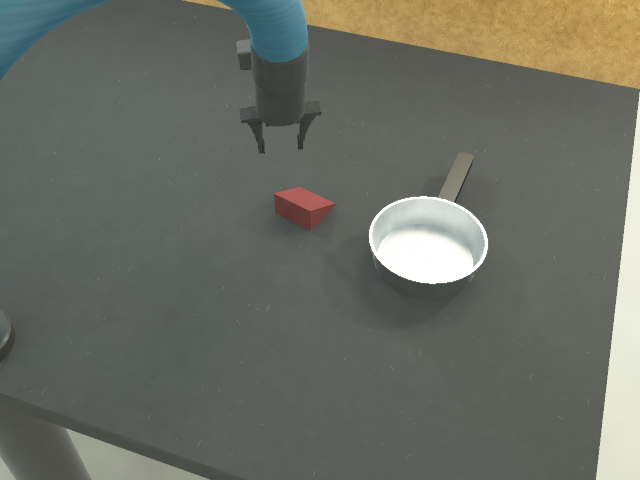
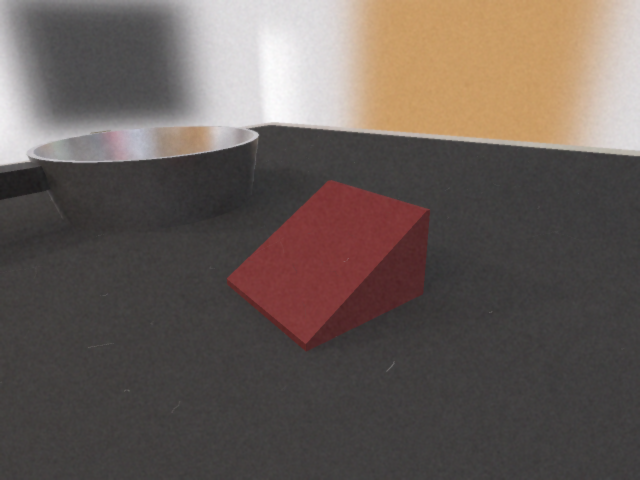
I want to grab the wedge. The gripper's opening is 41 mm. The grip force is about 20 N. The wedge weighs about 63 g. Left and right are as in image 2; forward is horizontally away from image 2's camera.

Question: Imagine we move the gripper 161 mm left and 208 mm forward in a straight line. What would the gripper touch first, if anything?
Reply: Nothing
